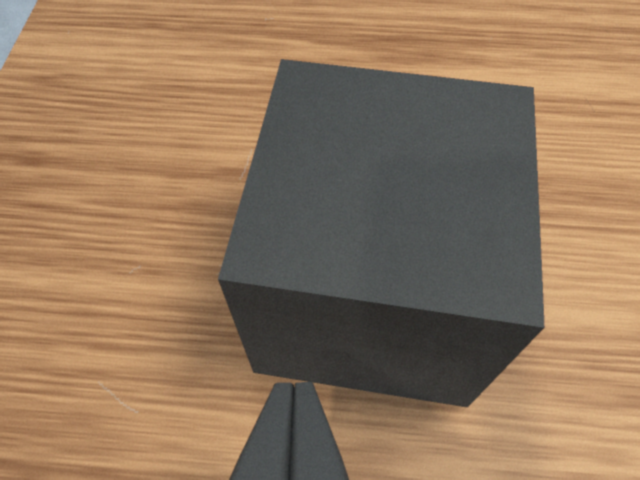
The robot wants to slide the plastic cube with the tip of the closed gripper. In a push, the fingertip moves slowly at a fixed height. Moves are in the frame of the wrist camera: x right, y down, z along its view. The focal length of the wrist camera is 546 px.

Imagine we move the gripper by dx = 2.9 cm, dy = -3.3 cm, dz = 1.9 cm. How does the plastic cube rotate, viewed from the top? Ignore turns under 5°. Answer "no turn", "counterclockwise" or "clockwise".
counterclockwise

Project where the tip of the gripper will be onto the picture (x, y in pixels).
[428, 237]

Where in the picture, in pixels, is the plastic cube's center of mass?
[379, 243]

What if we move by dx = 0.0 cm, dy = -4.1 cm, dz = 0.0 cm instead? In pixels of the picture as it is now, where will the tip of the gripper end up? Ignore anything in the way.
[295, 193]

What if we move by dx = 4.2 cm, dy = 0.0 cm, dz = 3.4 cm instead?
[470, 369]
